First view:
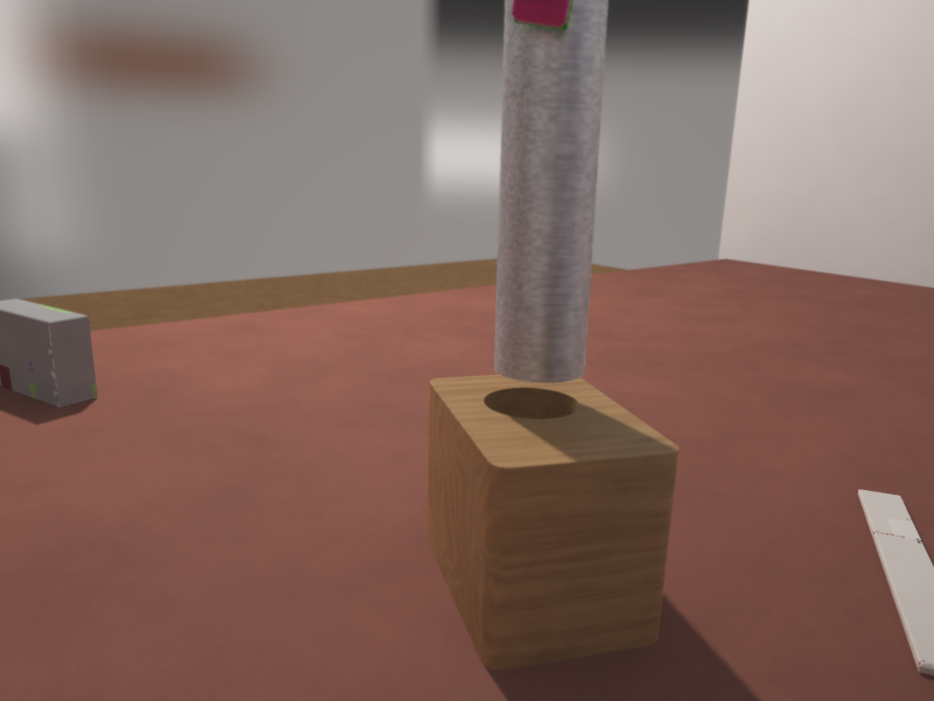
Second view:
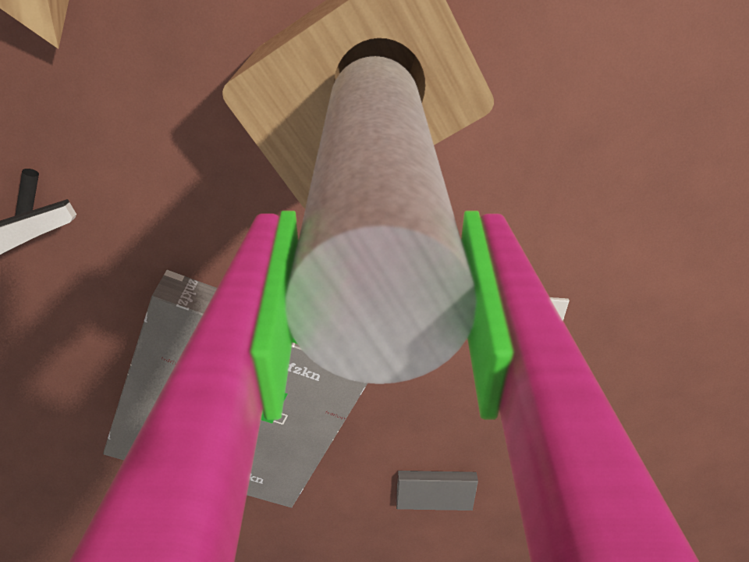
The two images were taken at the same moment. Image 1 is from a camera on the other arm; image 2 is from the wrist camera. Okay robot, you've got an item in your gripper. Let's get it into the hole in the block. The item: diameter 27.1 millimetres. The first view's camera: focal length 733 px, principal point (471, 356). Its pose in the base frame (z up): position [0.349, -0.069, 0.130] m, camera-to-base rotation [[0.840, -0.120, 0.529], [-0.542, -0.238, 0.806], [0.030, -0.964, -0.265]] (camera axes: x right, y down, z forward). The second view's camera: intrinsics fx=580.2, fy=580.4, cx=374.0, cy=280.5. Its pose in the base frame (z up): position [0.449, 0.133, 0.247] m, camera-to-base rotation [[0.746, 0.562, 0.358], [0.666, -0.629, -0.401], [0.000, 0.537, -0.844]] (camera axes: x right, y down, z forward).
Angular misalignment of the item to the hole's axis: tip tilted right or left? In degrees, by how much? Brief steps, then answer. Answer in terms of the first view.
Tip at (539, 369)
50 mm back along its center line: (547, 199)
If it were straight, that would be at (548, 199)
The difference has a component of 1.8 px left
At about 3.56 px/mm, that's 1.8 / 3.56 = 0.5 mm
Its tail end leans asin(0.5 / 50) = 1° that way, so its tip points right
Answer: Right, 1°

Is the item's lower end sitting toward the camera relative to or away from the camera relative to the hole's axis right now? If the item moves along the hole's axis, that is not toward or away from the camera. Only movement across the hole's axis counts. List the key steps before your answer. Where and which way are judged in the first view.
The first view: tip at (539, 369), hole at (531, 402)
The second view: tip at (374, 103), hole at (379, 86)
Let g be the gap along the axis, d the offset away from the first view's camera, and s the offset to the right in the first view
s ≈ 1.8 mm
In the first view it looks 9.8 mm out along the axis: 0.95 g + 0.32 d = 9.8
In the second view it looks -1.6 mm across the axis (right is positive): 0.99 d + 0.13 s = -1.6
Solving: g = 10.9 mm, d = -1.9 mm
Answer: Toward

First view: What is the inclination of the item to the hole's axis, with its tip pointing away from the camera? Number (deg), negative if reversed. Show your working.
If it were straight, the item would be seen about 74° from end-on
It's seen about 74° from end-on
Its tail end leans 74 - 74 = 0°
Answer: 0
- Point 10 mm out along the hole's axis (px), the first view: (533, 371)
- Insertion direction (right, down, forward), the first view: [-0.03, 0.96, 0.26]
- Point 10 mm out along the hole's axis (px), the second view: (379, 95)
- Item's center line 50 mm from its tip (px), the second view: (376, 160)
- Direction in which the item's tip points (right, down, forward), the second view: [-0.01, -0.53, 0.85]
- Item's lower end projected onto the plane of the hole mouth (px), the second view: (374, 93)
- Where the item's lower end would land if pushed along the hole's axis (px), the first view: (537, 404)

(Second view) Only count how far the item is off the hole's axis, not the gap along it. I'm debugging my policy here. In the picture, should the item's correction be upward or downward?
Upward

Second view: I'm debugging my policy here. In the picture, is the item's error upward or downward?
Downward

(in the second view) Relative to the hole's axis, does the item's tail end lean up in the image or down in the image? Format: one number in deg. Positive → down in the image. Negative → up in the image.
-1
